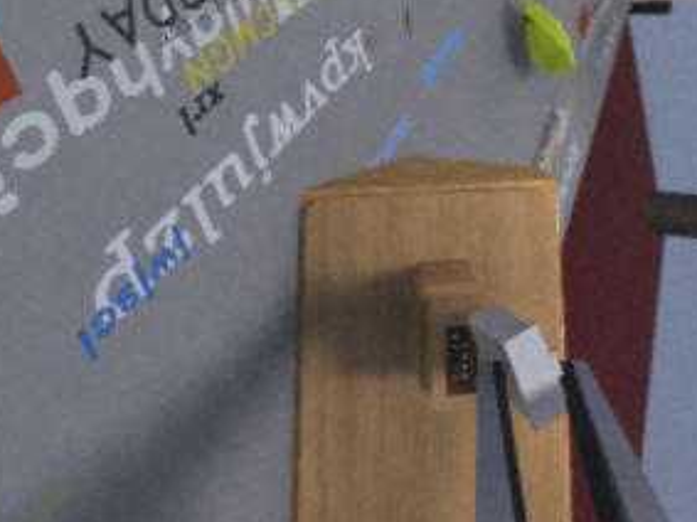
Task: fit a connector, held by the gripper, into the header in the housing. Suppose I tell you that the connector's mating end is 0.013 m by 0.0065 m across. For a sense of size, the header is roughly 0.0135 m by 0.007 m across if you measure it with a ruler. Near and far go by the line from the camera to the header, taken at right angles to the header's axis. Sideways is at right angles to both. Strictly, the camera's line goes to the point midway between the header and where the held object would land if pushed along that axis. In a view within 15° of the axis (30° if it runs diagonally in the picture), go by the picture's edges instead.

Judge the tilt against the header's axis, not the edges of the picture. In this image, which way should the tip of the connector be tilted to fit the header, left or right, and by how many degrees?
Right, 11 degrees

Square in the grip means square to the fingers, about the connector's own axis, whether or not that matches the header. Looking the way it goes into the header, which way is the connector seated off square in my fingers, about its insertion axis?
Counterclockwise

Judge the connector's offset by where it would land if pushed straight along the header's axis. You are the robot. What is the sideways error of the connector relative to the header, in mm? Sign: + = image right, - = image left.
+7.3 mm

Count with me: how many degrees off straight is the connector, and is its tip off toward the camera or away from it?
6 degrees, away from the camera.

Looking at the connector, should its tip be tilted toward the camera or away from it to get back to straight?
toward

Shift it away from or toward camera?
Away

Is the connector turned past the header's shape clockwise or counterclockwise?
counterclockwise

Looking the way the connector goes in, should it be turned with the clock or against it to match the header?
With it
